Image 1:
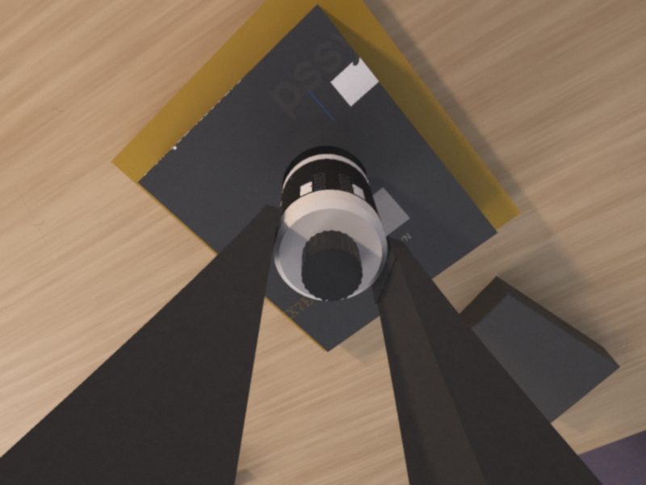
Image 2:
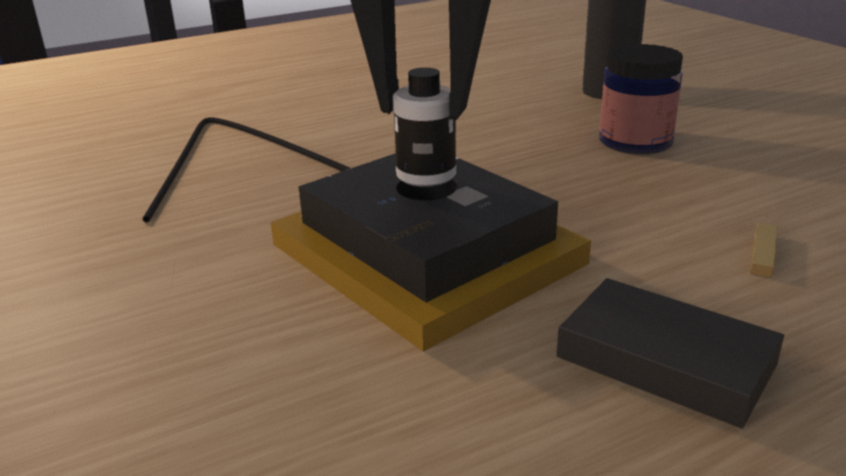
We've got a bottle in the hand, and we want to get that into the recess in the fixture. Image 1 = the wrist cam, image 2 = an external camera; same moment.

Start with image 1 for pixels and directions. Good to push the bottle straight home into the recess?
Yes. It's lined up and straight, so guide it straight in.
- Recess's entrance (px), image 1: (325, 188)
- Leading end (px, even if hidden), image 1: (326, 195)
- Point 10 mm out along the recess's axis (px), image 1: (326, 197)
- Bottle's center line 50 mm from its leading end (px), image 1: (330, 252)
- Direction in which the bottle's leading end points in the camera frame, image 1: [-0.02, -0.45, 0.89]
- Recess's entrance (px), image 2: (426, 187)
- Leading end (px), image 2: (426, 175)
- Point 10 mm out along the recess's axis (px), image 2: (426, 172)
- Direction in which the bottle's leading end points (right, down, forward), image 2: [0.02, 0.87, 0.49]
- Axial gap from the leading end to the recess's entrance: 8.1 mm
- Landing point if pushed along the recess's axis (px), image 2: (426, 187)
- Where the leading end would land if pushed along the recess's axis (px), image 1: (325, 188)
